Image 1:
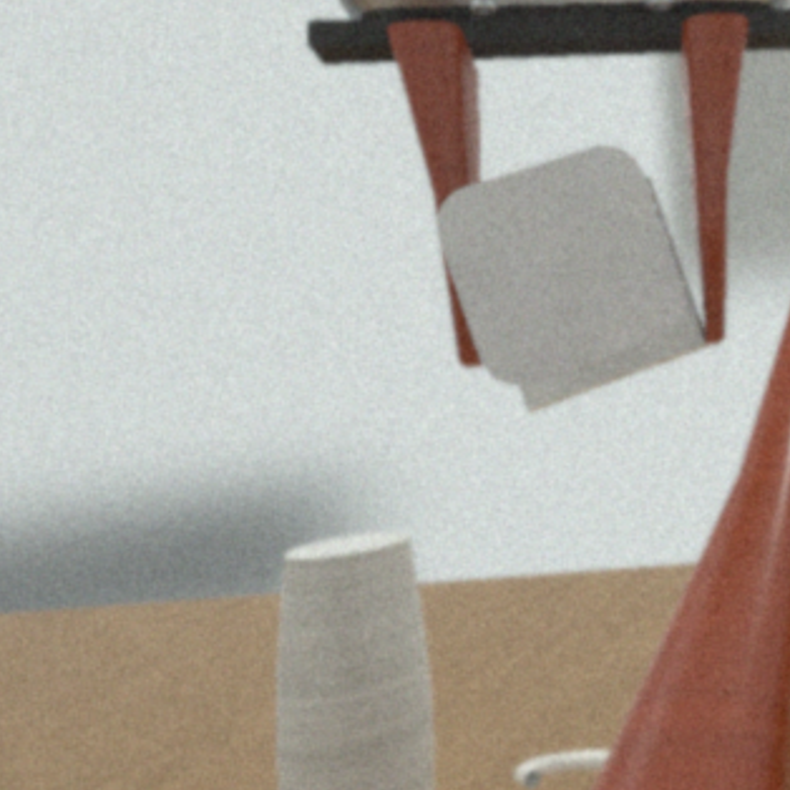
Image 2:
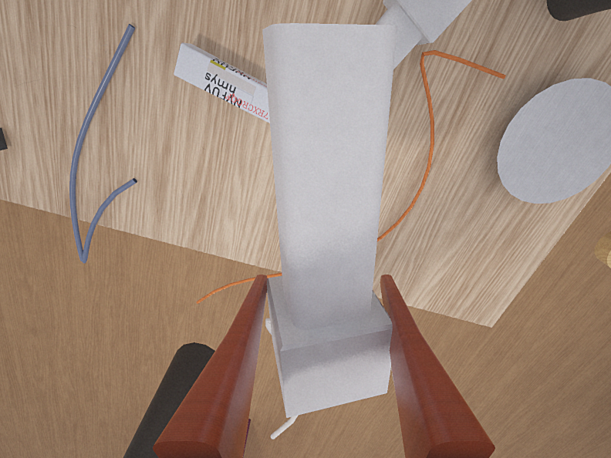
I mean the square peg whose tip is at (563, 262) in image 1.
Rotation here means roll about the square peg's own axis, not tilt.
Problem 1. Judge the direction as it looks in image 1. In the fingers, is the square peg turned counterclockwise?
yes

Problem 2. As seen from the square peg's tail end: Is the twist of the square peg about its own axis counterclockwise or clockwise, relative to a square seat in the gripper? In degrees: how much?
clockwise, 15 deg

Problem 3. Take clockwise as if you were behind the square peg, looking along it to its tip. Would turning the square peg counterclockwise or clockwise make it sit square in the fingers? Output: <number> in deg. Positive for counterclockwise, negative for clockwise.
15

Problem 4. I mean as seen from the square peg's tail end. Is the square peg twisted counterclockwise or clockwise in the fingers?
clockwise
